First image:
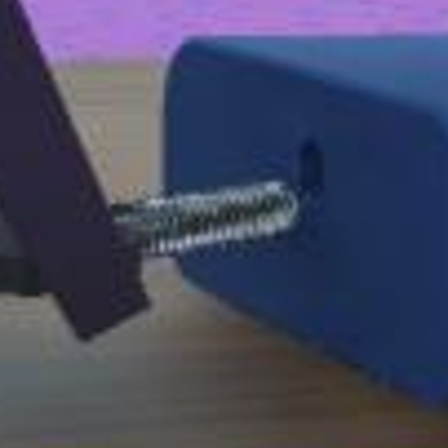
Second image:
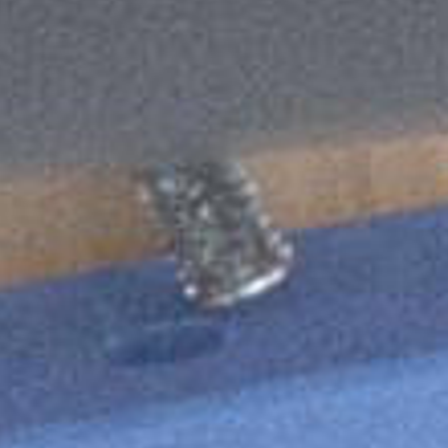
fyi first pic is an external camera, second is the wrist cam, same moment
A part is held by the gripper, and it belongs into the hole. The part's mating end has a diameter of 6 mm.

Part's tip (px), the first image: [280, 209]
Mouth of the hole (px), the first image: [309, 171]
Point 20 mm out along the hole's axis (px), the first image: [115, 178]
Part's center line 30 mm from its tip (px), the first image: [27, 246]
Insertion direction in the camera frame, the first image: [0.87, -0.06, 0.50]
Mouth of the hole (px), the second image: [165, 342]
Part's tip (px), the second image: [245, 283]
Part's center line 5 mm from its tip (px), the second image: [201, 198]
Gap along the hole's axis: 0.9 mm
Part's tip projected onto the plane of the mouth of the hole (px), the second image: [248, 300]
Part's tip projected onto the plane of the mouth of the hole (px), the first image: [288, 209]

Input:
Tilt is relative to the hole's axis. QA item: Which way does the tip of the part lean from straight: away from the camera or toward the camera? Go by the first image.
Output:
The tip leans 16° away from the camera.

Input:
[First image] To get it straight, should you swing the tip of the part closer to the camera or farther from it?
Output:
closer

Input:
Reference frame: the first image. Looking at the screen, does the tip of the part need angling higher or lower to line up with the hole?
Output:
Lower

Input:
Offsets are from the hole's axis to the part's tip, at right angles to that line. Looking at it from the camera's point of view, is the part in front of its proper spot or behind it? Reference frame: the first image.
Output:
behind

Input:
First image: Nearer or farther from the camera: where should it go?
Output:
nearer

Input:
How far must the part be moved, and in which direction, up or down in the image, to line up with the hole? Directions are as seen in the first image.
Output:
3.6 mm up

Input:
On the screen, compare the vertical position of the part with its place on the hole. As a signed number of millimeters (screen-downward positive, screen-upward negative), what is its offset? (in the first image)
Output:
+3.6 mm

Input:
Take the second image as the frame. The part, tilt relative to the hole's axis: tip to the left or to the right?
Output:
Right

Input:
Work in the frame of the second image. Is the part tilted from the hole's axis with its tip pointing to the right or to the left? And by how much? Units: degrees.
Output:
Right, 17°
